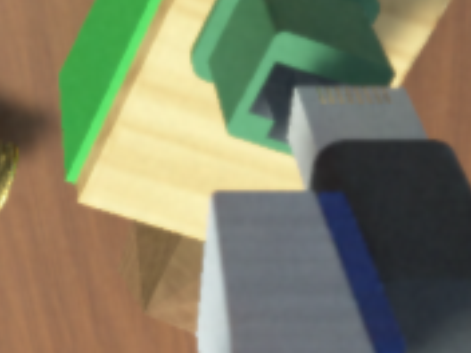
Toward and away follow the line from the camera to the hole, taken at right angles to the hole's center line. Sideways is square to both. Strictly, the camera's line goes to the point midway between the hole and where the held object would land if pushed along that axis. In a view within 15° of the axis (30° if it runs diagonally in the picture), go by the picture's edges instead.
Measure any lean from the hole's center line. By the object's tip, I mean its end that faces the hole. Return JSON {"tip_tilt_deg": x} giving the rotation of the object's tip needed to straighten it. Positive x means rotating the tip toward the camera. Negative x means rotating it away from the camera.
{"tip_tilt_deg": -2}
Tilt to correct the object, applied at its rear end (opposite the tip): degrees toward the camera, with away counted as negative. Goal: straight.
2°
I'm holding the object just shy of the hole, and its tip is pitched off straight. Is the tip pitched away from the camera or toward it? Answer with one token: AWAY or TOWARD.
TOWARD
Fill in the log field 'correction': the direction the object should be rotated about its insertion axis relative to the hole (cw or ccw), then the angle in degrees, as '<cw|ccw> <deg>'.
cw 20
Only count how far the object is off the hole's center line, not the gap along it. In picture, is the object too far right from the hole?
Yes
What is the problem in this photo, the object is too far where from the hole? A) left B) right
B
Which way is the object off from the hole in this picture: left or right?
right
